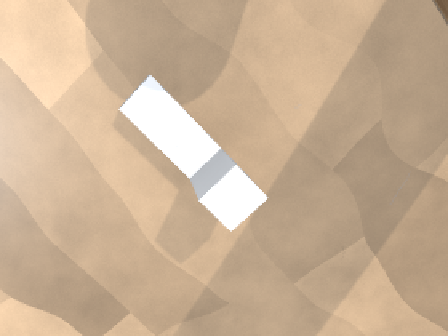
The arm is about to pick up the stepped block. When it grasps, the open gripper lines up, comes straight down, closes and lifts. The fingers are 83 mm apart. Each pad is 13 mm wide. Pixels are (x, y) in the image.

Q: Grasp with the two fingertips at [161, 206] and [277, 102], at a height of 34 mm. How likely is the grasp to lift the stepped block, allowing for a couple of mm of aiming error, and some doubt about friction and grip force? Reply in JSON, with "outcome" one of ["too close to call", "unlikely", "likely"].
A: {"outcome": "likely"}
